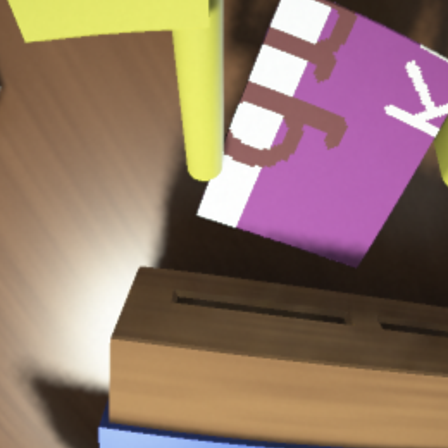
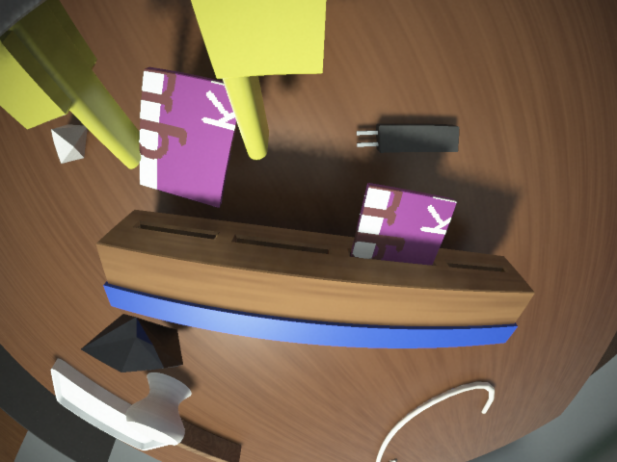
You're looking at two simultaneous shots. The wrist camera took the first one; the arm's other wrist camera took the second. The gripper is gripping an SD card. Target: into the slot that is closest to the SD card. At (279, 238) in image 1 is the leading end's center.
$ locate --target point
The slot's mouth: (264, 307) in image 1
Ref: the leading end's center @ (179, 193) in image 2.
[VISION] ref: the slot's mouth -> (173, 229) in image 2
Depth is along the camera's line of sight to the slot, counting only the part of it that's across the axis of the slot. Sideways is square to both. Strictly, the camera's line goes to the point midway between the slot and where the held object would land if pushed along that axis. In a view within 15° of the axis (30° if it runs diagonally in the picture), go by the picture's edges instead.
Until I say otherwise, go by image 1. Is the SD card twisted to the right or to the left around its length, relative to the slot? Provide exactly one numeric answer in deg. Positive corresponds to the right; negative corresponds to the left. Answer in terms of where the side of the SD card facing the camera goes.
0.7

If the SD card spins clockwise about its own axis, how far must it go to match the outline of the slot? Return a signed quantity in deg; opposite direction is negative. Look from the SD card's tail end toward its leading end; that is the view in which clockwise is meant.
0.7

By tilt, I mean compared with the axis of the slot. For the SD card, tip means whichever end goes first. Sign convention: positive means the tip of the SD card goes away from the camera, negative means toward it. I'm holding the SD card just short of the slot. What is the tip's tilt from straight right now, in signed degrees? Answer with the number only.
10.2

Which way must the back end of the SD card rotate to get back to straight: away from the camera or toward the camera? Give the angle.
Away from the camera, 10.2°

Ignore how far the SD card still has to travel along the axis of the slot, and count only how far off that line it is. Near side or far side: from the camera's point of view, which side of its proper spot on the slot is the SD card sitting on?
Far side

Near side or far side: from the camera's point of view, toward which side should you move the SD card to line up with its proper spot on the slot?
Near side

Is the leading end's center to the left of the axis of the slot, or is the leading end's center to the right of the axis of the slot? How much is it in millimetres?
0.3 mm right

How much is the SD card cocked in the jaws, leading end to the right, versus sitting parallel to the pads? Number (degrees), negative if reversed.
-19.2
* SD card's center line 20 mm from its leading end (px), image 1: (342, 111)
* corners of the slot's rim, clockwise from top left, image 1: (178, 292), (345, 313), (348, 322), (176, 300)
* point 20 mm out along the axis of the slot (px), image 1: (290, 168)
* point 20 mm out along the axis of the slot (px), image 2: (168, 158)
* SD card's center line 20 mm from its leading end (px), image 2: (185, 125)
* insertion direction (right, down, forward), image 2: [-0.14, 0.87, 0.48]
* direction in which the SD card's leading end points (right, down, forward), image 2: [-0.33, 0.70, 0.63]
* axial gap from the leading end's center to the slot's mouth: 9.2 mm
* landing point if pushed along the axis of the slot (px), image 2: (181, 223)
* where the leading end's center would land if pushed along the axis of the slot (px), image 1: (268, 296)

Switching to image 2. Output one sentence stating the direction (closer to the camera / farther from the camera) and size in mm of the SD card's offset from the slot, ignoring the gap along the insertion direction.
The SD card is 2.8 mm farther from the camera.

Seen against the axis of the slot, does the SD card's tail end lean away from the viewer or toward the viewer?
toward

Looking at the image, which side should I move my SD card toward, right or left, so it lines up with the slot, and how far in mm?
Left, 2.4 mm

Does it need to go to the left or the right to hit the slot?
left

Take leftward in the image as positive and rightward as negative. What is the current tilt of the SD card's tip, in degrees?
4.9°
